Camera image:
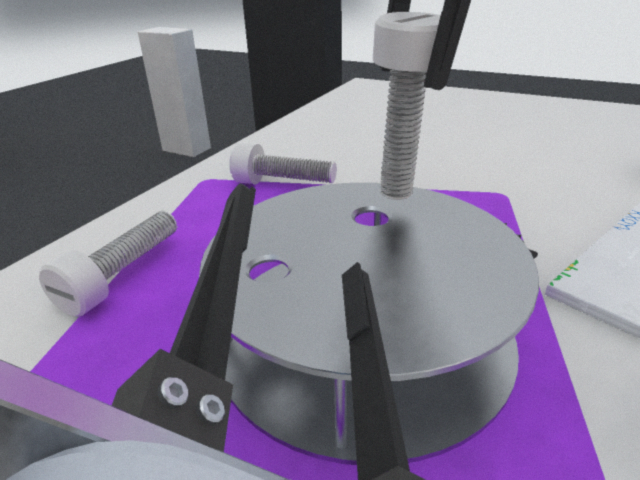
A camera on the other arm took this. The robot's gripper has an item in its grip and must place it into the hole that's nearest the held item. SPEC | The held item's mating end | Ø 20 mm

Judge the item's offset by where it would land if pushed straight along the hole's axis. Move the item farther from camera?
No
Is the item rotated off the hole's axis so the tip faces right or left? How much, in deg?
left, 2 degrees
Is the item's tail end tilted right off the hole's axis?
yes
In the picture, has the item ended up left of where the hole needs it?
No
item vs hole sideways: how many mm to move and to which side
13.6 mm, left
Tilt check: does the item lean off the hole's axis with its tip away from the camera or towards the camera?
away
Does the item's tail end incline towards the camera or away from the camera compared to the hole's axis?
towards
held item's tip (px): (395, 192)
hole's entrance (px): (371, 215)
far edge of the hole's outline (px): (372, 207)
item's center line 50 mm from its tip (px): (404, 110)
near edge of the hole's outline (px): (370, 224)
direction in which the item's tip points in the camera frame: [-0.01, 0.82, 0.57]
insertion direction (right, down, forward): [0.03, 0.85, 0.53]
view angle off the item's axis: 61 degrees
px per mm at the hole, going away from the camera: 0.8
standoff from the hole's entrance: 0.0111 m
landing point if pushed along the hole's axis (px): (394, 208)
